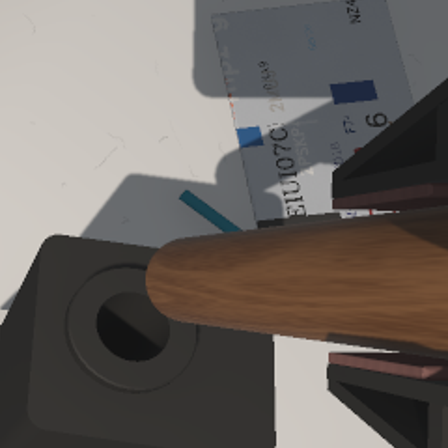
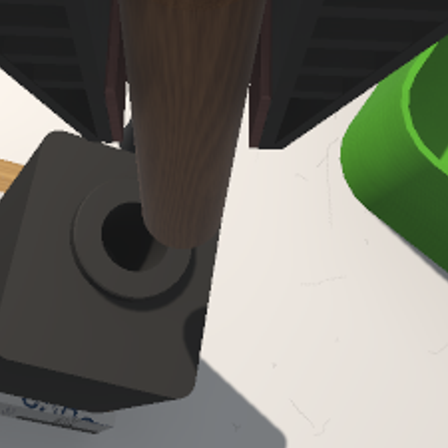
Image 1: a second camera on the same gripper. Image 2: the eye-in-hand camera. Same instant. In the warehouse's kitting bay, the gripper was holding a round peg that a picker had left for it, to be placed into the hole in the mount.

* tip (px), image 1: [187, 279]
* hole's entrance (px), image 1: [133, 326]
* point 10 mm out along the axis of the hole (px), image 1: [148, 310]
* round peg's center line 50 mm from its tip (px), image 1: [365, 281]
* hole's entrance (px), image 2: [135, 236]
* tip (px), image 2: [182, 209]
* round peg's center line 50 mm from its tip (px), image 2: [187, 98]
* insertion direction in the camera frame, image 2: [-0.38, 0.30, 0.87]
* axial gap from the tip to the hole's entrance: 27 mm
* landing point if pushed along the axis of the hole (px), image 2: [134, 242]
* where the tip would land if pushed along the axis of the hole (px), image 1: [139, 326]
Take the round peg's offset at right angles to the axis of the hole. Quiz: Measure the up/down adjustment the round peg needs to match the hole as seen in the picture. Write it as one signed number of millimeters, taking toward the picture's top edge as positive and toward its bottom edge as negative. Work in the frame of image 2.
+1 mm
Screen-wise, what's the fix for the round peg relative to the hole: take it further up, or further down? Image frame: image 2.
Take it further up on the screen.
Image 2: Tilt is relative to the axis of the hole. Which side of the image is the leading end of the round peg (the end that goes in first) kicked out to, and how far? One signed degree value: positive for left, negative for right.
-22°
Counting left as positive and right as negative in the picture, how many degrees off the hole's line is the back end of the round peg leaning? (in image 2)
22°
